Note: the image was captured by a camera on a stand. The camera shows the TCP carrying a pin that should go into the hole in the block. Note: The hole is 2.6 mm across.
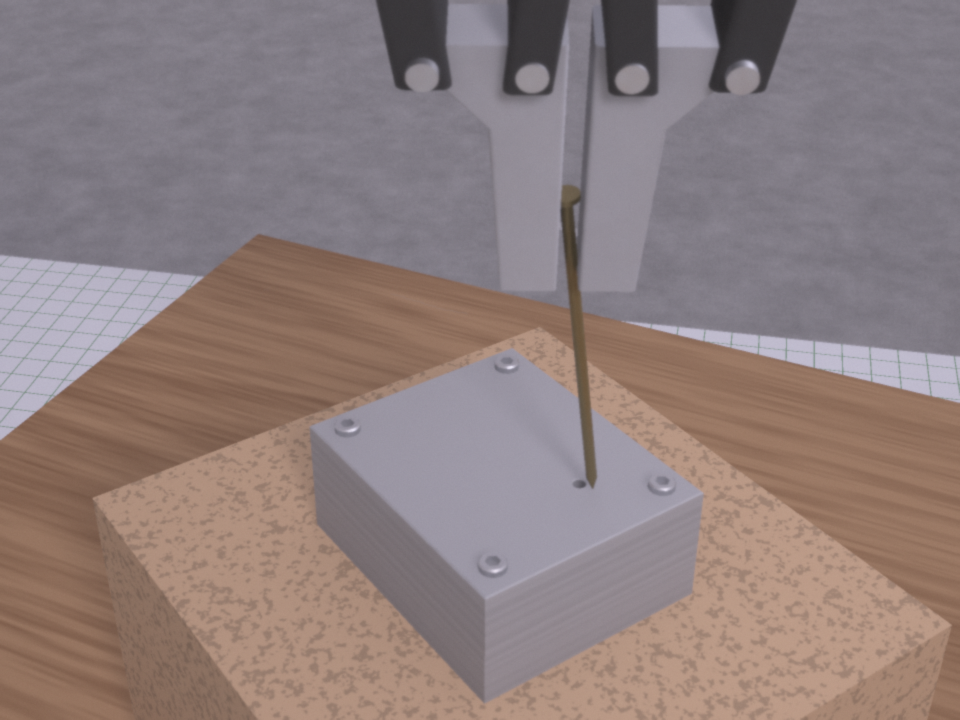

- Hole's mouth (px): (579, 483)
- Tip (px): (592, 488)
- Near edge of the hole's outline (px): (578, 487)
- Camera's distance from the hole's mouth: 26.4 cm
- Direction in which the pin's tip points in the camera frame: [0.12, 0.75, 0.66]
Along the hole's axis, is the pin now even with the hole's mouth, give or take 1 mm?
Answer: Yes
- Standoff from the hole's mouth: 0.2 mm
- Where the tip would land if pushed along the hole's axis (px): (592, 489)
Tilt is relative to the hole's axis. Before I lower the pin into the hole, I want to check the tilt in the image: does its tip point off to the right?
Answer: Yes
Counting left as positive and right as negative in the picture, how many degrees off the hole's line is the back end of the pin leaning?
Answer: 6°
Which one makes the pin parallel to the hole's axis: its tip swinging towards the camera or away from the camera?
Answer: Towards
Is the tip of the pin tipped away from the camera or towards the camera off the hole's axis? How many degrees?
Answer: 8 degrees away
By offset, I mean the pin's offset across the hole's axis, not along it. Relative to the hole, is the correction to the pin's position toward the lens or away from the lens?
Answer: Away from the lens
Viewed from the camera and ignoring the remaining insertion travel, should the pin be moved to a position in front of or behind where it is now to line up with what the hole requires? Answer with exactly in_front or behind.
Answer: behind
